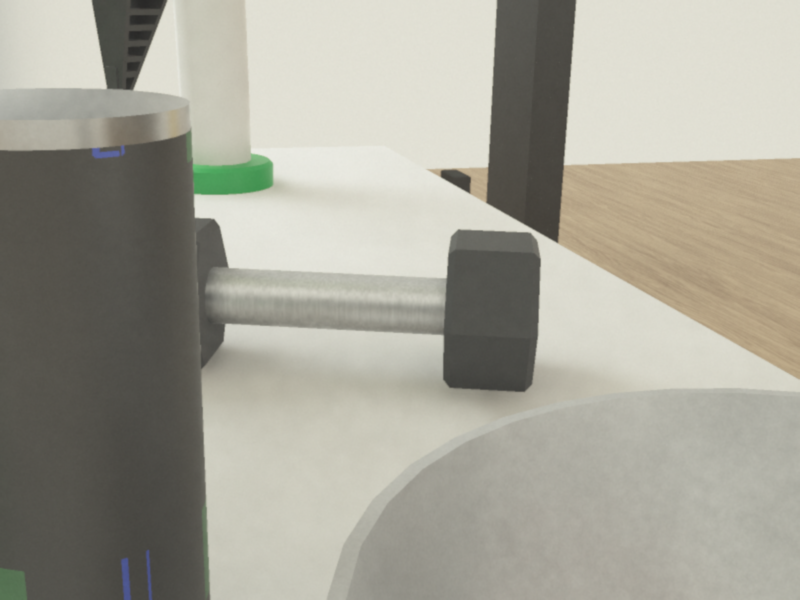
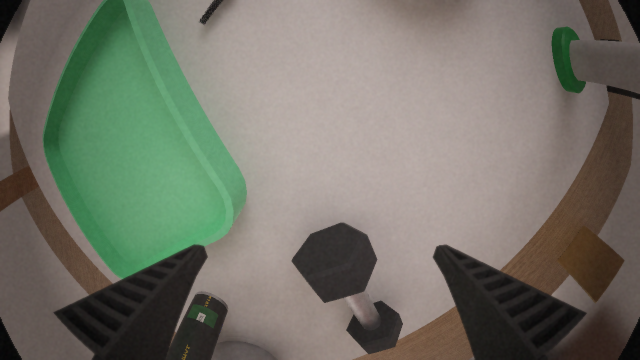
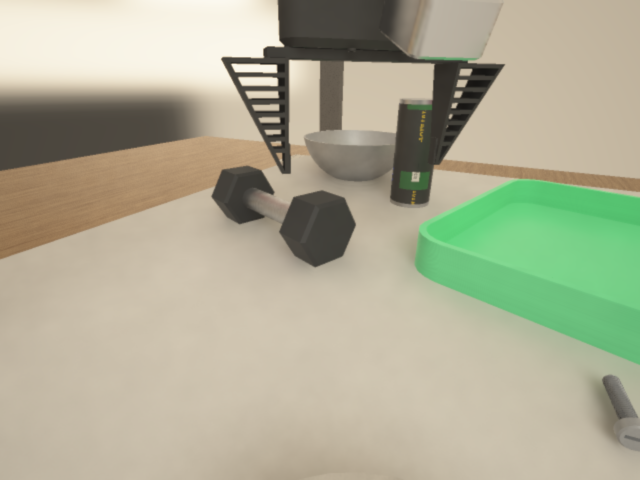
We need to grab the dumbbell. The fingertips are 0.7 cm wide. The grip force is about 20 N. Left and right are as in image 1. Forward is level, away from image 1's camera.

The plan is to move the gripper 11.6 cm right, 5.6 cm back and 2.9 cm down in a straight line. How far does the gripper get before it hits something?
All the way
